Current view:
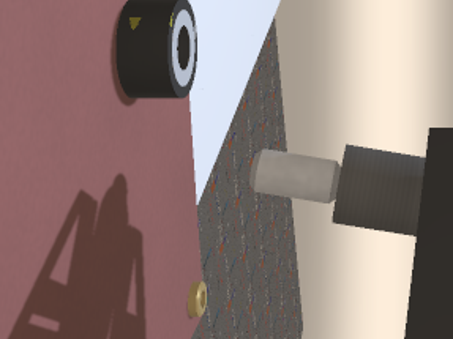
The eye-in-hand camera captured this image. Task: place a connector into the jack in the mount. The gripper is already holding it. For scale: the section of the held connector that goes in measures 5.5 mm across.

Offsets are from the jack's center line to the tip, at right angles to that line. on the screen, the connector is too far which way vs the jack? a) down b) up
a

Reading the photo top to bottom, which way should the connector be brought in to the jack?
Toward the top

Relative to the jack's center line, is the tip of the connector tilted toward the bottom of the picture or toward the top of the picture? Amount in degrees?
up, 10°
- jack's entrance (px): (183,48)
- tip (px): (252,169)
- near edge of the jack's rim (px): (176,46)
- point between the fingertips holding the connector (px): (445,153)
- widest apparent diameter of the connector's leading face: 31 px
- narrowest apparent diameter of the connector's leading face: 4 px
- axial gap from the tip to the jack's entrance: 9.1 mm
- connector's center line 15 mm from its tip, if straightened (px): (371,169)
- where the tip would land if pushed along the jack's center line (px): (180,168)
